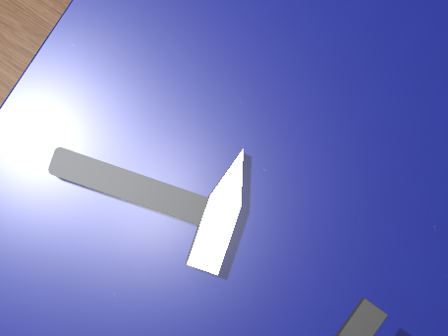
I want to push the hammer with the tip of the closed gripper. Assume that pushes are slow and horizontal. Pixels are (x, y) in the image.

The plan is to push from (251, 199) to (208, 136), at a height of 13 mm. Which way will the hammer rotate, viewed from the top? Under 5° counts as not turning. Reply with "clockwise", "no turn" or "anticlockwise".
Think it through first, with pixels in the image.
In the image, it goes mostly up.
The center of mass is at (210, 218).
The push's line passes right of the center of mass.
Pushing up, right of the center of mass, turns it counterclockwise.
Answer: anticlockwise
